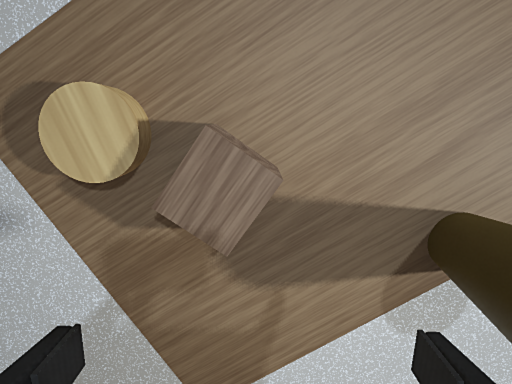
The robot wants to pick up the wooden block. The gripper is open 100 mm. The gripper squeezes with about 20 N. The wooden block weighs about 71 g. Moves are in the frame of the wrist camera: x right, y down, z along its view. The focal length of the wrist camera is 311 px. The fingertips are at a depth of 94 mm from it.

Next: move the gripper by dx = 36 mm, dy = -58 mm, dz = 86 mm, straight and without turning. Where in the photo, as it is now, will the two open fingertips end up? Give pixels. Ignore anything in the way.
(228, 171) and (401, 174)

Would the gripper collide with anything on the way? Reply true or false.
true

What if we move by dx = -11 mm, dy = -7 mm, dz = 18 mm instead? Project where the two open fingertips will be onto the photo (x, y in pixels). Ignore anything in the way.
(80, 299) and (357, 304)
